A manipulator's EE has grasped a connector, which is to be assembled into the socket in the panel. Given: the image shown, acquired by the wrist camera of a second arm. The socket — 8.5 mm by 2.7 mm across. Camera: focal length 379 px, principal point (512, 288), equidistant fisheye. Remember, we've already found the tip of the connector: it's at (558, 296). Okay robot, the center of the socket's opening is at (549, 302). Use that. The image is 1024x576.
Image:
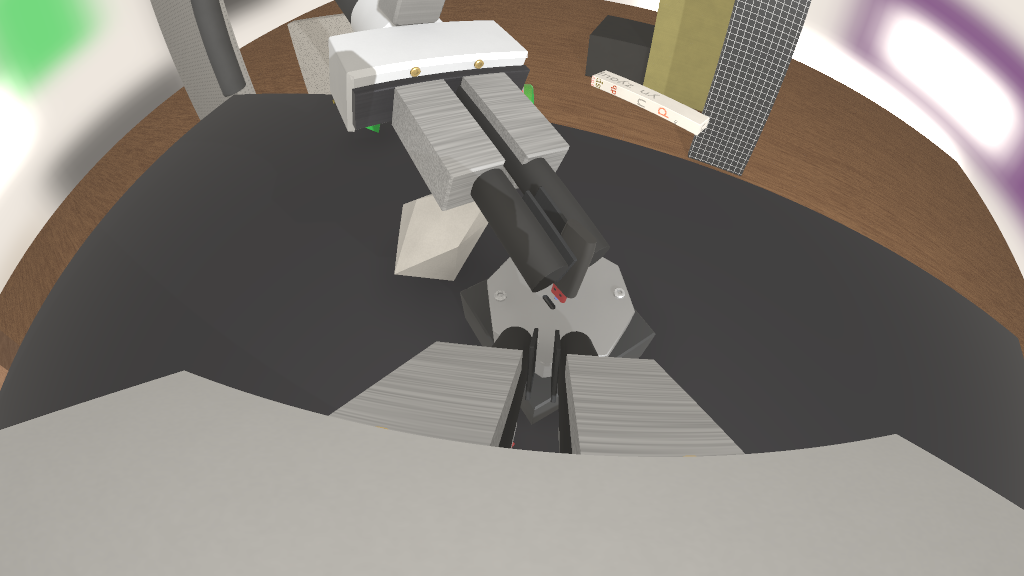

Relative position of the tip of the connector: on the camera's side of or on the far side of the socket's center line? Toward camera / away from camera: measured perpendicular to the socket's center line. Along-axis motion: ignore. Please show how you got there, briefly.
Lower end at (558, 296), socket at (549, 302)
Gap along the axis ≈ 10.7 mm
Pushed straight in, it lands at (555, 309)
Its miss has a component of 6.4 px towards the camera
Scale that way ≈ 1.91 px/mm
Offset = 6.4 / 1.91 = 3.4 mm
Answer: Camera's side
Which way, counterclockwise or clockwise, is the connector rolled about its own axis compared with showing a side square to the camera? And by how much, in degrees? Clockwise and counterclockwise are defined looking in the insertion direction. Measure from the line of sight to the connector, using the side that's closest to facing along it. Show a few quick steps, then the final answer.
Across its lower end, its midline runs from (552, 289) to (564, 303)
Square to the camera, that would run from (548, 292) to (567, 299)
So it's rolled about 35° clockwise
Answer: 35° clockwise
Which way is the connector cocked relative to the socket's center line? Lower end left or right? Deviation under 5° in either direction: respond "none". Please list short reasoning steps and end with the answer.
Lower end at (558, 296)
30 mm back along its center line: (576, 244)
If it were straight, that would be at (566, 249)
The difference has a component of 9.9 px right
At about 2.81 px/mm, that's 9.9 / 2.81 = 3.5 mm
Its tail end leans asin(3.5 / 30) = 7° that way, so its lower end points left
Answer: Left
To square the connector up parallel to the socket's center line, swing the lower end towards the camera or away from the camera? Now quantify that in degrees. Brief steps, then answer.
If it were straight, the connector would be seen about 34° from end-on
It's seen about 41° from end-on
Its tail end leans 41 - 34 = 7° away from the camera, so its lower end points towards the camera
Answer: 7° away
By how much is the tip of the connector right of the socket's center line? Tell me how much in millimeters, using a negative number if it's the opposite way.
3.4
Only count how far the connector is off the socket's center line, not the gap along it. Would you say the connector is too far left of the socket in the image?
No
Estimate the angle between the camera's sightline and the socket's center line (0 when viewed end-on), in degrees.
33
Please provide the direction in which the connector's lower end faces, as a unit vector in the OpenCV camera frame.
[-0.14, 0.63, 0.76]
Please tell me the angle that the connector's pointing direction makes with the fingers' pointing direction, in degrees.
75
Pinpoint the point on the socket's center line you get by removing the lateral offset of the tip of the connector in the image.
(551, 288)
